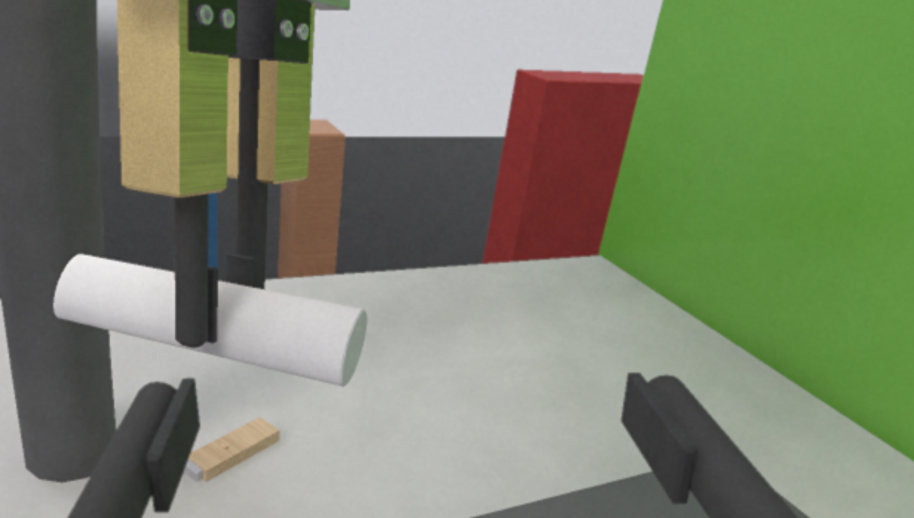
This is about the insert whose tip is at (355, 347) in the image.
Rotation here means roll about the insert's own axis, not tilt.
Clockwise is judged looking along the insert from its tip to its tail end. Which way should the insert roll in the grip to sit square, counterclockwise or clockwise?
counterclockwise
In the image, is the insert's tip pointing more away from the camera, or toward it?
toward
